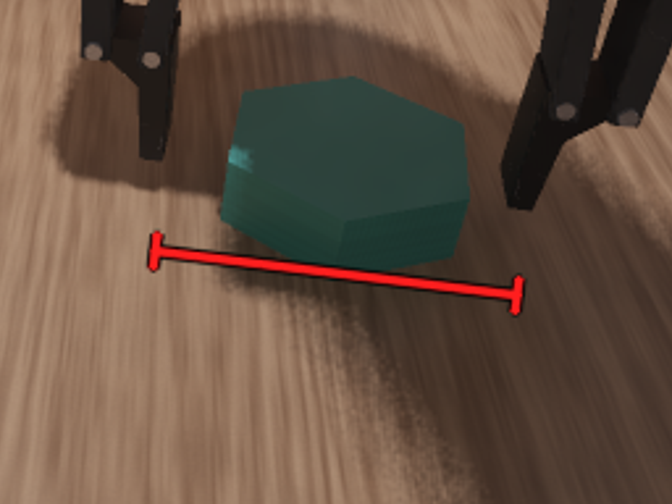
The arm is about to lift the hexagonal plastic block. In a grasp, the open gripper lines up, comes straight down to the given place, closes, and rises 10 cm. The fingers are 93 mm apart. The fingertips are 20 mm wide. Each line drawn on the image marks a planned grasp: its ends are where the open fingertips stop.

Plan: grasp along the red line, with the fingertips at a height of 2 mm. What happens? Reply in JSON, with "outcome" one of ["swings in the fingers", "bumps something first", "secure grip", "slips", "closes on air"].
{"outcome": "slips"}
